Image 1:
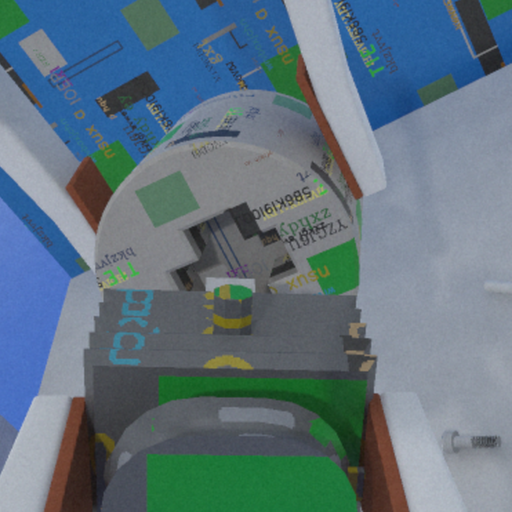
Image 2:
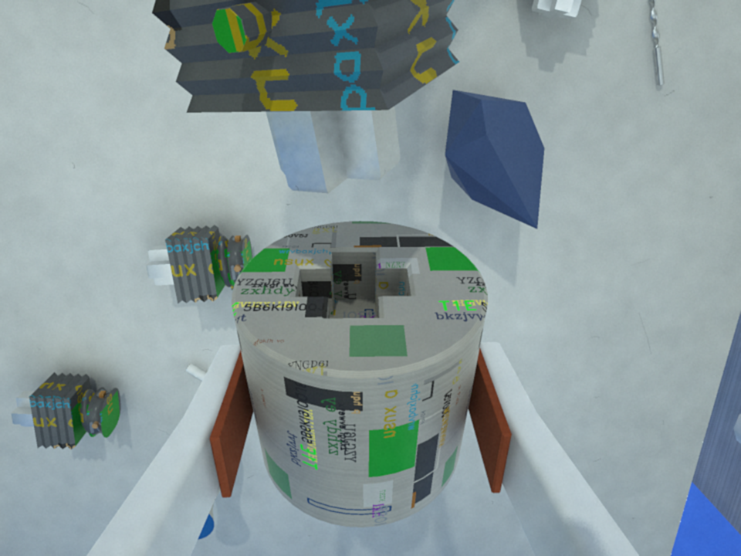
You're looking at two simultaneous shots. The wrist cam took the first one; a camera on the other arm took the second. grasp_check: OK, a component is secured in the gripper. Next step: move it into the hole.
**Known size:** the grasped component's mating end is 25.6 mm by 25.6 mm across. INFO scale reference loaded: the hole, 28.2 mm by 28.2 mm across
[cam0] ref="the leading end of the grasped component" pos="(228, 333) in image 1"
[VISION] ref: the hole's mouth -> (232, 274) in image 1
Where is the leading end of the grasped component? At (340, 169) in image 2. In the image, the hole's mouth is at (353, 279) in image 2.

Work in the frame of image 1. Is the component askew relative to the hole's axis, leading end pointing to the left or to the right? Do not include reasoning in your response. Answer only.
Left

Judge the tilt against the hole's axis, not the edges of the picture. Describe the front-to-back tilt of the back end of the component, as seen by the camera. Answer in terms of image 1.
Leaning toward the camera

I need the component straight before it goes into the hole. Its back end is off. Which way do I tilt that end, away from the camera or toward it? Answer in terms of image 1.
Away from the camera.

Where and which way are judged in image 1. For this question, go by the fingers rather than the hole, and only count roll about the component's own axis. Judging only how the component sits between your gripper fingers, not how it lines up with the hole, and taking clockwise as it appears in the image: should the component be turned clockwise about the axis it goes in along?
No

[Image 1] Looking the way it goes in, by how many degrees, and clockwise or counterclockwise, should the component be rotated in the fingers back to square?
It should be rotated 2° counterclockwise back to square.

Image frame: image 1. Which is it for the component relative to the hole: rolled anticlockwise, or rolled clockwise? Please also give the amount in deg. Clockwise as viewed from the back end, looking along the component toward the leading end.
29° clockwise

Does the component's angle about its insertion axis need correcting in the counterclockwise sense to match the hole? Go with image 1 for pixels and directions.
Yes.
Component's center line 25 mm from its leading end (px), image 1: (228, 393)
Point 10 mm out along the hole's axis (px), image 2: (352, 245)
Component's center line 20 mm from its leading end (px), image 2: (322, 74)
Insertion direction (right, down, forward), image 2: [-0.01, 0.81, 0.59]
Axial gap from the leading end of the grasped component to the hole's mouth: 28.4 mm
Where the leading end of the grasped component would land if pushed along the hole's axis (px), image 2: (343, 273)
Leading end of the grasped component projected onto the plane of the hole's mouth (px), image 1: (247, 279)
